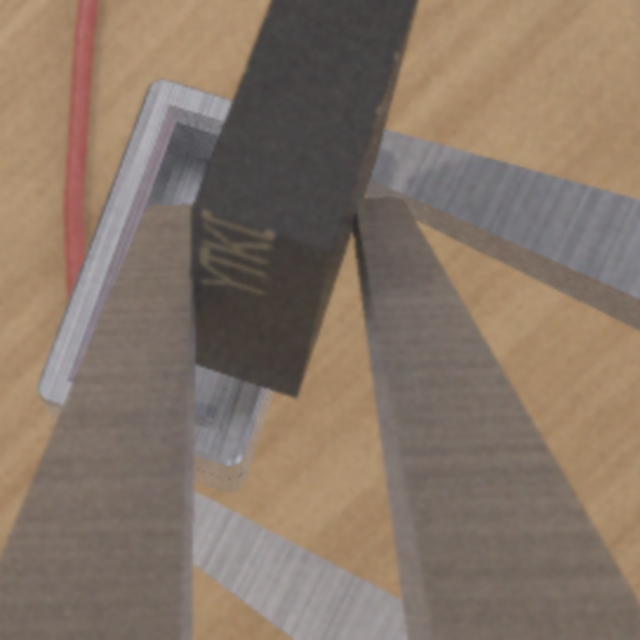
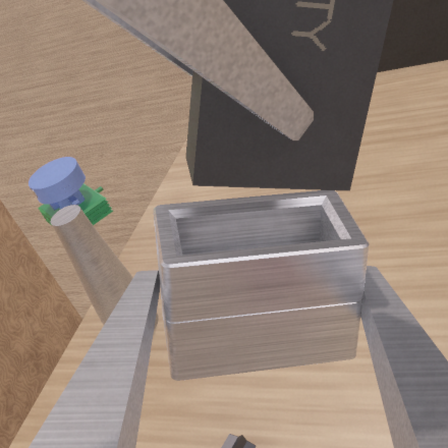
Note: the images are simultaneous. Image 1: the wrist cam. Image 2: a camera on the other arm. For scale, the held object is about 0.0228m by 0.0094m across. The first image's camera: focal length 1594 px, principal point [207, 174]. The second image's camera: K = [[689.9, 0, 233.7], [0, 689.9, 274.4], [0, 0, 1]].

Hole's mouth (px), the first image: [194, 263]
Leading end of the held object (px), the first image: [285, 258]
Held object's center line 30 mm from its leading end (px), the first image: [312, 95]
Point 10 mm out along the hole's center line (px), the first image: [191, 235]
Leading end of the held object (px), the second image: [266, 174]
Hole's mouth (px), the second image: [256, 223]
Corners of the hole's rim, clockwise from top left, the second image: [175, 212], [321, 199], [342, 235], [182, 251]
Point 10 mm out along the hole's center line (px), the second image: [256, 169]
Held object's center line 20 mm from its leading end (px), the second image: [287, 34]
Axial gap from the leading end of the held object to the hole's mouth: 13 mm
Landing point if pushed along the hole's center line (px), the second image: [265, 251]
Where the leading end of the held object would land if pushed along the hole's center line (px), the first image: [281, 294]

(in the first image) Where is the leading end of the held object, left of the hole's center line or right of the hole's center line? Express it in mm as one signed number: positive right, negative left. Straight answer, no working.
8

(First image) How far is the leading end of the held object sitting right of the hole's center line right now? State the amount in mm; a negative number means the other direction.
8

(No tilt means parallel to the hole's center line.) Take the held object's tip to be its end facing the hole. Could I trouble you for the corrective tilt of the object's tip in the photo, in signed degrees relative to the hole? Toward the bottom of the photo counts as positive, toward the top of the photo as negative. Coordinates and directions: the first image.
-7°

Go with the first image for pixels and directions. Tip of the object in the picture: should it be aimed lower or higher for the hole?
higher

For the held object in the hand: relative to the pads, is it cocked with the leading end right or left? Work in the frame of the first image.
Left

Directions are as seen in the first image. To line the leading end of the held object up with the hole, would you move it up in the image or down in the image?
Up

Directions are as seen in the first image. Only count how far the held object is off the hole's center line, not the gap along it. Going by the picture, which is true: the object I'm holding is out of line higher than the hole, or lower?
lower

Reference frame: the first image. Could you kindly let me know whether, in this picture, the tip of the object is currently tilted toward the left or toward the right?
The tip is tilted toward the left.

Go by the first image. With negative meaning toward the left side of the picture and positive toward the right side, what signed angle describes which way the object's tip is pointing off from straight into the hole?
-2°

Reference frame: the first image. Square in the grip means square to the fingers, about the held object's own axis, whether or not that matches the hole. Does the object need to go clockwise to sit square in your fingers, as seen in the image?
No
